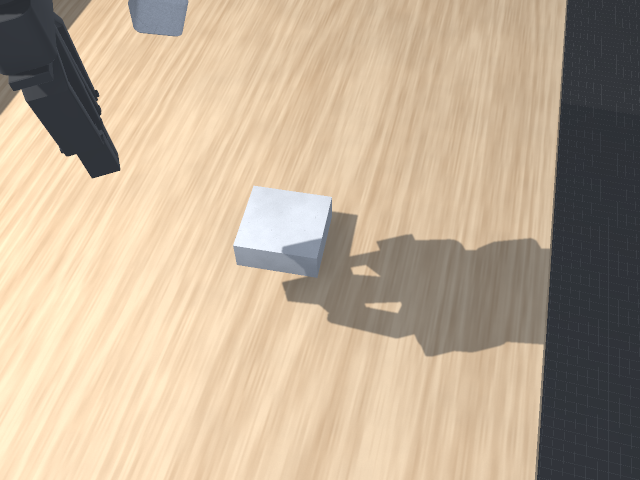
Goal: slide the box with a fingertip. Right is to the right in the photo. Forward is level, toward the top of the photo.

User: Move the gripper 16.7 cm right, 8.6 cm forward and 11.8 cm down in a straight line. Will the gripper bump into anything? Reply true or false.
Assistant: false
